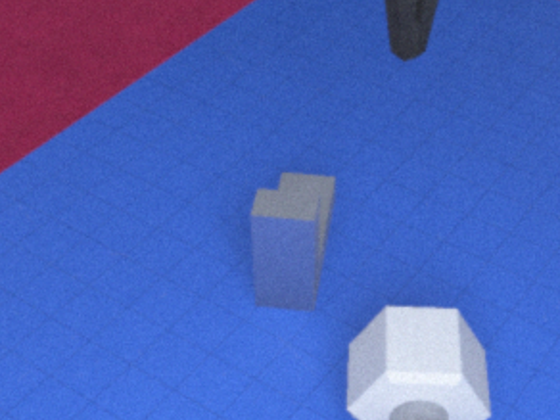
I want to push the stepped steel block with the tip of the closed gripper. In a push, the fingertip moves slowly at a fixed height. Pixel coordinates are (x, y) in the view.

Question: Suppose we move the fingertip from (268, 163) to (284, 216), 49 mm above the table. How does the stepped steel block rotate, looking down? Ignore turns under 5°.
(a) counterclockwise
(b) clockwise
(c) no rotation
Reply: a
